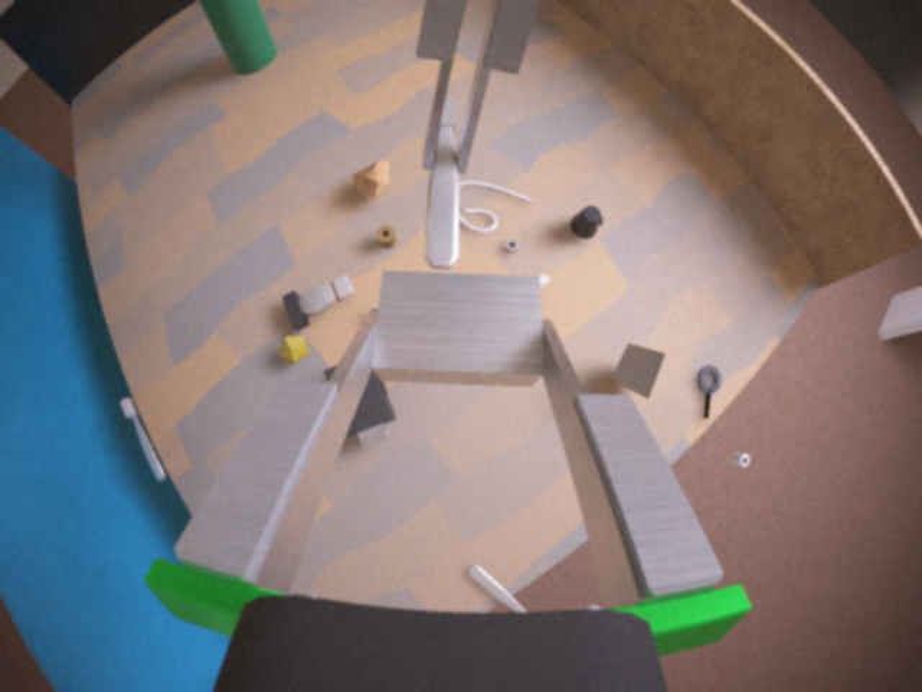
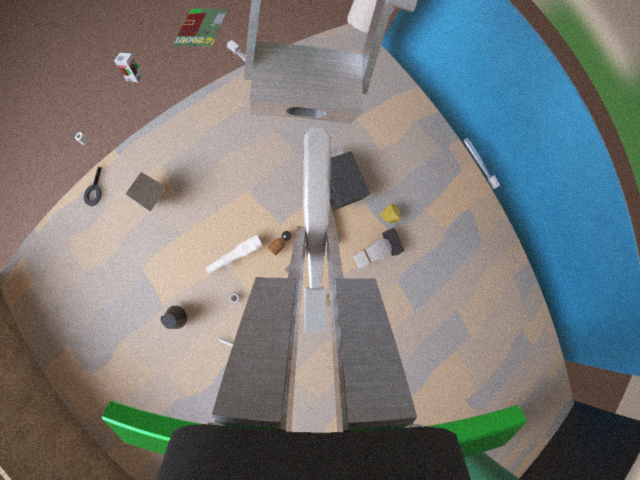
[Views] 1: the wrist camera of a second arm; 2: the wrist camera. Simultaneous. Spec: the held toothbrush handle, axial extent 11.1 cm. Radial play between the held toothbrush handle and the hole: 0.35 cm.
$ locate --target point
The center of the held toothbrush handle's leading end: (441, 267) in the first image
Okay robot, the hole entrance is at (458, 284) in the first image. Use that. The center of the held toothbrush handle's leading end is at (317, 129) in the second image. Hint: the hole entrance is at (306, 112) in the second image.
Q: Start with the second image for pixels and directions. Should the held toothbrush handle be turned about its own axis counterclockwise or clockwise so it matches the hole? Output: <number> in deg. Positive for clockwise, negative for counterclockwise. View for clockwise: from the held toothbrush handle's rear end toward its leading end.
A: 0
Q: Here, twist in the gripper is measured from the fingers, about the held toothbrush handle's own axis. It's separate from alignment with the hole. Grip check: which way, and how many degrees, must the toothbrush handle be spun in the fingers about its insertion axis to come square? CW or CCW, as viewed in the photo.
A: CCW 10°
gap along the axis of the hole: 8.3 mm
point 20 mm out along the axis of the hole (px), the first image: (459, 241)
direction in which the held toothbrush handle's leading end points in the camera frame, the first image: [0.00, 0.95, -0.32]
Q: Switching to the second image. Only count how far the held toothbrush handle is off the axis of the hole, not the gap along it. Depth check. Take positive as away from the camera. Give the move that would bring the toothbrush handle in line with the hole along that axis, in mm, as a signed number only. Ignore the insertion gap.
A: -2.9
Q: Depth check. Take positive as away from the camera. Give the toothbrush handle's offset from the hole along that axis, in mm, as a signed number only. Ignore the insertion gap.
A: +2.9
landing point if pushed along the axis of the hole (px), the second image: (318, 115)
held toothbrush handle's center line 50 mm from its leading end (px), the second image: (316, 221)
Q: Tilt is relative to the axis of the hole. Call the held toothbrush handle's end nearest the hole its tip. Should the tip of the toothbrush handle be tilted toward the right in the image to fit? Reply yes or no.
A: yes
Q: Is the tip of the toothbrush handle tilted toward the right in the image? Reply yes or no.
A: no
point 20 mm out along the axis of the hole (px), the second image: (304, 147)
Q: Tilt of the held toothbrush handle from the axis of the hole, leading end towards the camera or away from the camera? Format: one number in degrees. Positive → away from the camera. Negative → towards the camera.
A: -2
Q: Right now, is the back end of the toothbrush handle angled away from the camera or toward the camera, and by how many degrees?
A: Away from the camera, 2 degrees
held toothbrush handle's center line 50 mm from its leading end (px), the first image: (443, 175)
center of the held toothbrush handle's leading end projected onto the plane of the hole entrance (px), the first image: (440, 286)
